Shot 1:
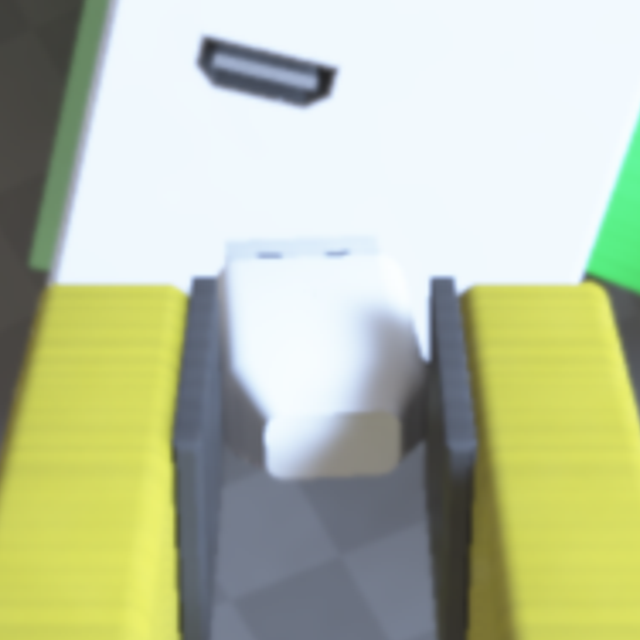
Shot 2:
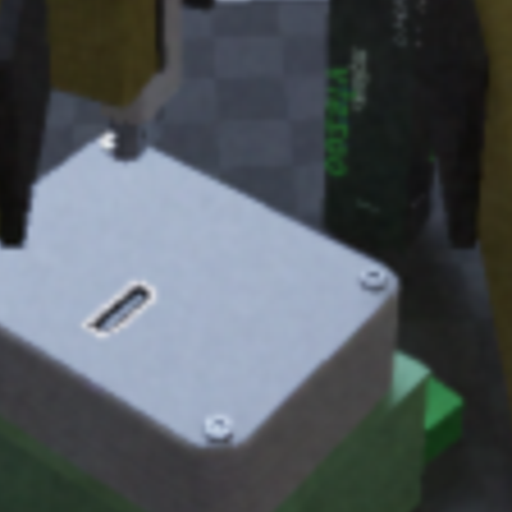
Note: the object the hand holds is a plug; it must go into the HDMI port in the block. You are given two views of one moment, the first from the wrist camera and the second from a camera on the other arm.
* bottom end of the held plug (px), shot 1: x=300, y=258
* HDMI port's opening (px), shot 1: x=265, y=74
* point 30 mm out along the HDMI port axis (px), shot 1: x=257, y=190
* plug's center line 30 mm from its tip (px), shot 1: x=328, y=418
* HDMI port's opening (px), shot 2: x=122, y=309
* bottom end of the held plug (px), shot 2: x=141, y=142
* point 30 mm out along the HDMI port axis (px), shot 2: x=115, y=185
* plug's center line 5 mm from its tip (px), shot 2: x=140, y=119
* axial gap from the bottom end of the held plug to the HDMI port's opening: 38 mm
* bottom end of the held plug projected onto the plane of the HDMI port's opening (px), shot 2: x=148, y=300
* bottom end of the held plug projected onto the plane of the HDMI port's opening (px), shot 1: x=303, y=104

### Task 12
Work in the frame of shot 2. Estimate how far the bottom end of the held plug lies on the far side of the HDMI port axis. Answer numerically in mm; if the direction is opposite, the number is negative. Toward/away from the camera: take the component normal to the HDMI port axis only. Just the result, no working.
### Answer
2

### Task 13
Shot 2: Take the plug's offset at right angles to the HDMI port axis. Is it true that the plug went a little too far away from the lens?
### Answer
Yes

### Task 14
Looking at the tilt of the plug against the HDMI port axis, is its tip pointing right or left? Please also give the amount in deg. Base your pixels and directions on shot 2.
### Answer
left, 2°

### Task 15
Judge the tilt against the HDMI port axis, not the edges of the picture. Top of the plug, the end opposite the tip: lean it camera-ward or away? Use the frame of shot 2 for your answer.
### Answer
Camera-ward

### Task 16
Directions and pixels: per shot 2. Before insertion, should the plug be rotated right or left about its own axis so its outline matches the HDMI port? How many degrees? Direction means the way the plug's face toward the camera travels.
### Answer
left, 14°

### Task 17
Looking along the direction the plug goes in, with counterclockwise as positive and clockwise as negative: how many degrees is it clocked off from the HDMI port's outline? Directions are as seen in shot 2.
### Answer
14°

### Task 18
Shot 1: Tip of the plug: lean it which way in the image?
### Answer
Right
